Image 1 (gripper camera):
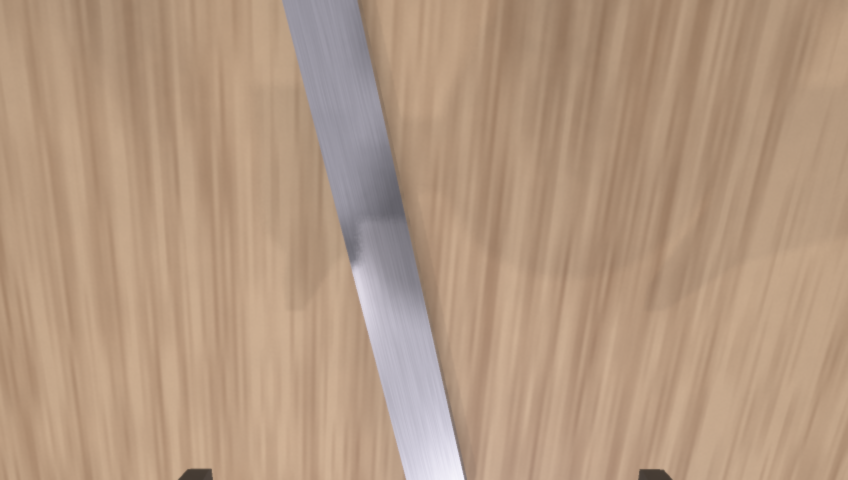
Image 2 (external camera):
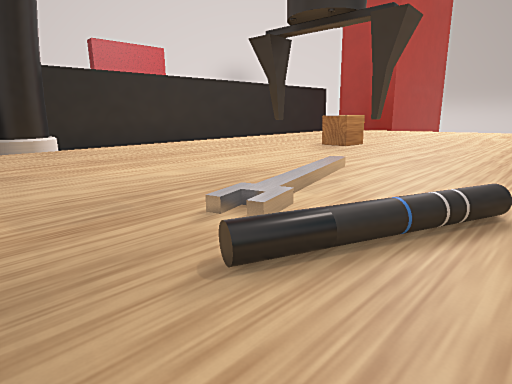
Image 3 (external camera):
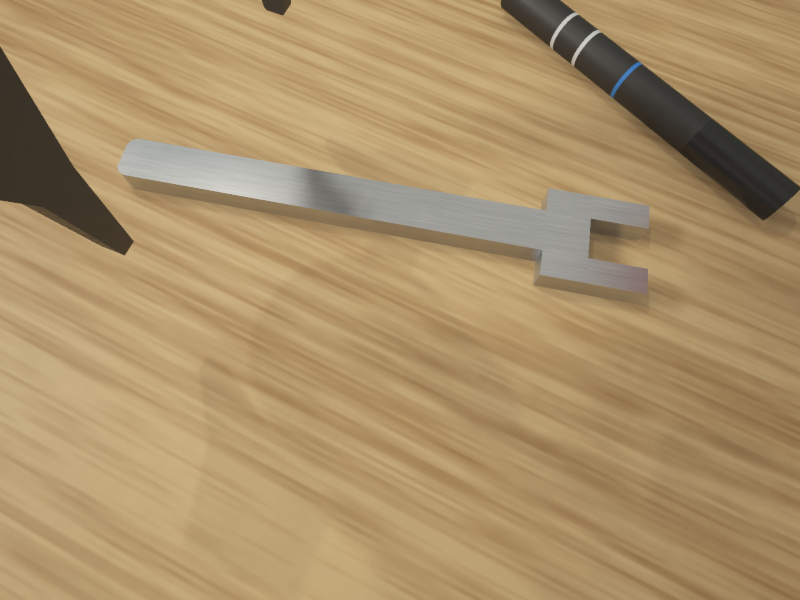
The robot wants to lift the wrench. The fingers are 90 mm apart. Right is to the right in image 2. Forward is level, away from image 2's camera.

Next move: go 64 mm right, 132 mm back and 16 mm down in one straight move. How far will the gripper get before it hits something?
All the way
